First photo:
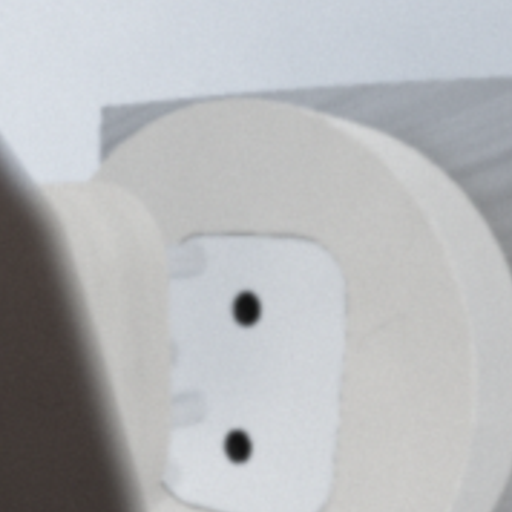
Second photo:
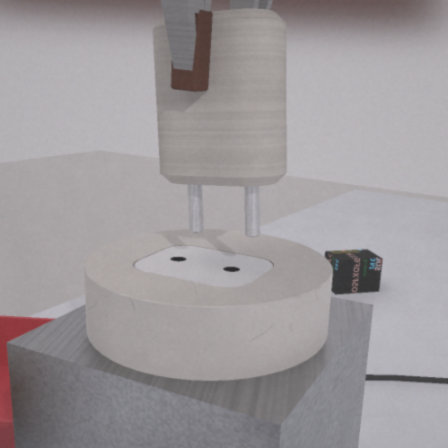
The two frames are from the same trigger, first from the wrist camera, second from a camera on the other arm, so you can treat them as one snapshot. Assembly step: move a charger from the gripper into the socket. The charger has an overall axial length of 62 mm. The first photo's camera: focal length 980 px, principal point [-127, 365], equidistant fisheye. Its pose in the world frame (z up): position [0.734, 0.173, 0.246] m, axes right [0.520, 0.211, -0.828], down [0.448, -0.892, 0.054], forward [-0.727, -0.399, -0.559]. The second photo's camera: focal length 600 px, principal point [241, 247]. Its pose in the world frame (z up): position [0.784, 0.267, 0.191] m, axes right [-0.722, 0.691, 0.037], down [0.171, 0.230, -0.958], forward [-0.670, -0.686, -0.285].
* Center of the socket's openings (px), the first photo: [242, 378]
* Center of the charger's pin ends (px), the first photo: [198, 333]
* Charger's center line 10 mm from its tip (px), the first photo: [147, 341]
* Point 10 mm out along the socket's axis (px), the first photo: [199, 383]
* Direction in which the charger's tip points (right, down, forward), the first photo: [0.84, -0.13, 0.53]
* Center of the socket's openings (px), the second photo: [204, 263]
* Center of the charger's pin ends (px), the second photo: [224, 233]
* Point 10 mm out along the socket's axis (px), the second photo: [205, 233]
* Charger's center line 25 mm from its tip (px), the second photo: [221, 150]
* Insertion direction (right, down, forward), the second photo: [-0.04, 0.96, 0.28]
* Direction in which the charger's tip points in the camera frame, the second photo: [0.02, 0.97, 0.23]
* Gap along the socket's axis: 10.7 mm
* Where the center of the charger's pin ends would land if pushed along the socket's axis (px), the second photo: [223, 267]
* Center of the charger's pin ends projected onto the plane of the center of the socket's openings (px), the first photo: [244, 330]
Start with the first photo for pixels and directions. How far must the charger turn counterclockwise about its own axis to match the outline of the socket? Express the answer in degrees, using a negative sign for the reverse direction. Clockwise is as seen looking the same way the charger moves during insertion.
-1
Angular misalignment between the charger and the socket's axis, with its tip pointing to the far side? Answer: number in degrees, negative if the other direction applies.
-2
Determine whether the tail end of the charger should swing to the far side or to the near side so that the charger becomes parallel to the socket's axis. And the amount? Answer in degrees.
2 degrees to the near side
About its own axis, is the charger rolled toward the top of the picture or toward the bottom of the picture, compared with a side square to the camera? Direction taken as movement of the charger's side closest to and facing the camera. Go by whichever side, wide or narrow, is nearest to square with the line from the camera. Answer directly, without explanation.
Down
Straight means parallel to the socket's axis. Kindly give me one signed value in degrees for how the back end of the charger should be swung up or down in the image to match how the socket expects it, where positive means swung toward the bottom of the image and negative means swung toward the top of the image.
-4°
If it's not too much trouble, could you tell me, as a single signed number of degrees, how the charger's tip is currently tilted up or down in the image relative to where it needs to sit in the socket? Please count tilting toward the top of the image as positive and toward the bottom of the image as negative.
+4°
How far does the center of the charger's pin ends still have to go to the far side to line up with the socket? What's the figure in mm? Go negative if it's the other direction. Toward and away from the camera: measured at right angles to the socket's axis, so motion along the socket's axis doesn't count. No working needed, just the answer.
0.9
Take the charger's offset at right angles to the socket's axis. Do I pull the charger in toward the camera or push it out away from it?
Push it out away from the camera, 0.9 mm.
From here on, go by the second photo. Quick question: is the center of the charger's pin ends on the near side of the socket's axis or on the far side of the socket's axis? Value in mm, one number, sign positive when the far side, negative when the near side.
-2.9
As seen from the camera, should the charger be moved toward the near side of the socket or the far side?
far
